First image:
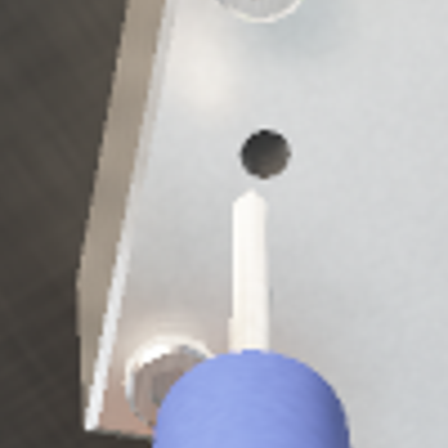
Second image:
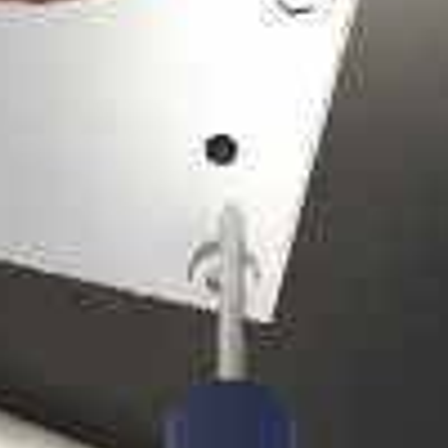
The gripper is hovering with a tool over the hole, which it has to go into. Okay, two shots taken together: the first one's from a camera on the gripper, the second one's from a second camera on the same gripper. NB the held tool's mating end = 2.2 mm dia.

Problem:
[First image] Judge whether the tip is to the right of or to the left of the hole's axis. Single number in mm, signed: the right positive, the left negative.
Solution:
-1.7

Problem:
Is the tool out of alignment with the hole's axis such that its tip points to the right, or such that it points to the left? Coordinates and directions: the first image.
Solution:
right

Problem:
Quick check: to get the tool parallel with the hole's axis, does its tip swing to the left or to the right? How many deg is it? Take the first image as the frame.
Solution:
5 deg left

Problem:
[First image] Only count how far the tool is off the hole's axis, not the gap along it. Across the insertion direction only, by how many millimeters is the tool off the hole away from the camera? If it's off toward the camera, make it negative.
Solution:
-0.8 mm

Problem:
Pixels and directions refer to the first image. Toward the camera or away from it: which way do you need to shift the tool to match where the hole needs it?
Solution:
Away

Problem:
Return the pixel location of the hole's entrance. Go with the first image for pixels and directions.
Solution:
(265, 154)

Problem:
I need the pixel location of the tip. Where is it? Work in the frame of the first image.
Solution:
(250, 193)

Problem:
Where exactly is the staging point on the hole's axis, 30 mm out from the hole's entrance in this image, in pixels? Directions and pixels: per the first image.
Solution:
(322, 322)

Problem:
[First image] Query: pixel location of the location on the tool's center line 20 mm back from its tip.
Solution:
(251, 315)

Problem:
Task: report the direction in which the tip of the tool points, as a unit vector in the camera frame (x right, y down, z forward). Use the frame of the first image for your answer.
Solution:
[-0.01, -0.44, 0.90]

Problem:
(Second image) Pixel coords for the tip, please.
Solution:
(232, 199)

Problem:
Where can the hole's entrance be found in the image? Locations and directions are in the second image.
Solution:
(221, 149)

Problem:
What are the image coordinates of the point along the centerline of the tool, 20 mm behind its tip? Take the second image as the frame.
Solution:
(231, 320)

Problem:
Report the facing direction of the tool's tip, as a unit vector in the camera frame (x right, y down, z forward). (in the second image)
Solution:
[0.01, -0.46, 0.89]

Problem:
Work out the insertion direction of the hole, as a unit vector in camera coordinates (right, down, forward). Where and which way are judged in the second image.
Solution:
[0.10, -0.46, 0.88]

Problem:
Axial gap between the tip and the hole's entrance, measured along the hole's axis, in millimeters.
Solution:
8.8 mm

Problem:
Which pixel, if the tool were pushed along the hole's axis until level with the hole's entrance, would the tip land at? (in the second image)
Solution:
(241, 153)

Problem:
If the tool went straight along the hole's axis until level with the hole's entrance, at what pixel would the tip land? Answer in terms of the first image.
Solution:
(238, 151)

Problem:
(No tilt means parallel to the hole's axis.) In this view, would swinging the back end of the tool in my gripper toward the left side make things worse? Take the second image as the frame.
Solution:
No
